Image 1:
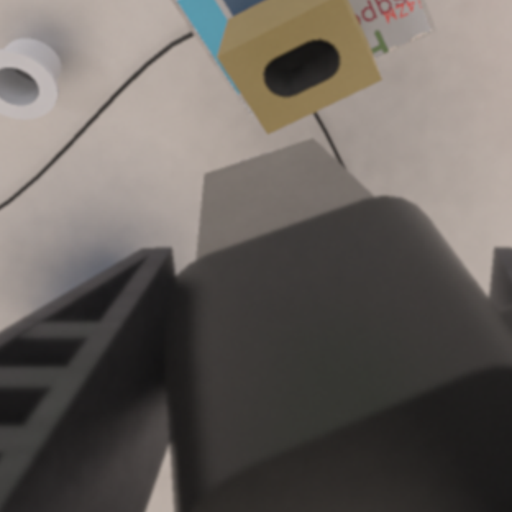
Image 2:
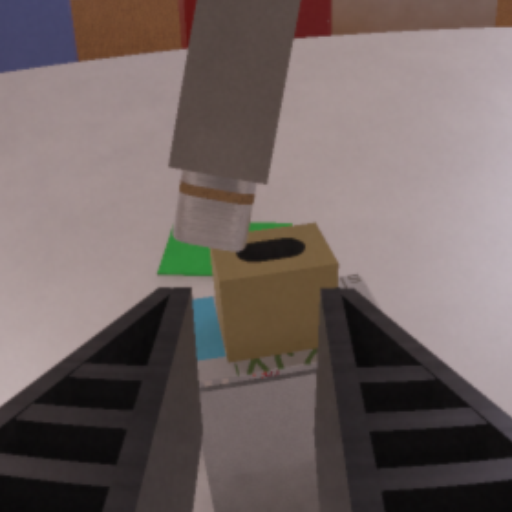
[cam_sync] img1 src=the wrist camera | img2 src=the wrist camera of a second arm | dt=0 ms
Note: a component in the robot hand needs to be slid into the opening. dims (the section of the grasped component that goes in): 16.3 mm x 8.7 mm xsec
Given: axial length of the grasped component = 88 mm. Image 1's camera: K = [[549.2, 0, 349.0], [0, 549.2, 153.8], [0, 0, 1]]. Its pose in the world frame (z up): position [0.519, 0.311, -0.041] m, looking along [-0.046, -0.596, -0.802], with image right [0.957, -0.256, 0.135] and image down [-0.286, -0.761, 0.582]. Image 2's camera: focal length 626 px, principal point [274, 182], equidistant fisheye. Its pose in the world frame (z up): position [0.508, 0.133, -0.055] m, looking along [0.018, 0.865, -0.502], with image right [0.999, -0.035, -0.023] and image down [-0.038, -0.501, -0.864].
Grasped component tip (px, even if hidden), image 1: [264, 173]
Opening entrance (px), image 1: [301, 68]
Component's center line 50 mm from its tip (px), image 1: [298, 262]
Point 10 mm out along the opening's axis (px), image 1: [303, 88]
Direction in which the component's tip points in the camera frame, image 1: [-0.23, -0.19, 0.95]
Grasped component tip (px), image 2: [208, 242]
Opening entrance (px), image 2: [270, 249]
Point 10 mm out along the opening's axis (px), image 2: [269, 214]
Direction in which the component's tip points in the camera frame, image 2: [-0.18, 0.98, 0.13]
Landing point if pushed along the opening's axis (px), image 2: [213, 287]
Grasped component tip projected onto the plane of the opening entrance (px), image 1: [266, 144]
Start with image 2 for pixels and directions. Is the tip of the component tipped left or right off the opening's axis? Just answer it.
Left
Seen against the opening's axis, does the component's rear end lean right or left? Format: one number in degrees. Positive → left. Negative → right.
-14
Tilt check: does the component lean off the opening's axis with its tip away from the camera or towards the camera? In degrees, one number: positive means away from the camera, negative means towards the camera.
-16
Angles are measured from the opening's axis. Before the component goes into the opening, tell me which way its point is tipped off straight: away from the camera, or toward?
Toward
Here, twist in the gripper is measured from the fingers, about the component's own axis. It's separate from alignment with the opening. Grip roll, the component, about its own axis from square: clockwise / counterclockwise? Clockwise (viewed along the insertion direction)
Counterclockwise
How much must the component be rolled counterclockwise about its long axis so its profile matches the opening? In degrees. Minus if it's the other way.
13
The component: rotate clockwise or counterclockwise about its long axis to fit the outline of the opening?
Counterclockwise
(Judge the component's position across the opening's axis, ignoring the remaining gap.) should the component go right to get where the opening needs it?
yes
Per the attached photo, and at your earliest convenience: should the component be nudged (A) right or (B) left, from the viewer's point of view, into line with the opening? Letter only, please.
A
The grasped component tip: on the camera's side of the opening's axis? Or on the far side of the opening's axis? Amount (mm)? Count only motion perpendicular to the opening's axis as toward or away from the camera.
Camera's side, 14.5 mm
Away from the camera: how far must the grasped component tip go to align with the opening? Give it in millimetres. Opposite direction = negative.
14.5
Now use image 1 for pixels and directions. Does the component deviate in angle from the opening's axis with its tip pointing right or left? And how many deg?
Left, 7°
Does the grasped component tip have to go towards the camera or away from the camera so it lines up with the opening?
Towards
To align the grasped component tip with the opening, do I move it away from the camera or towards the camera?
Towards
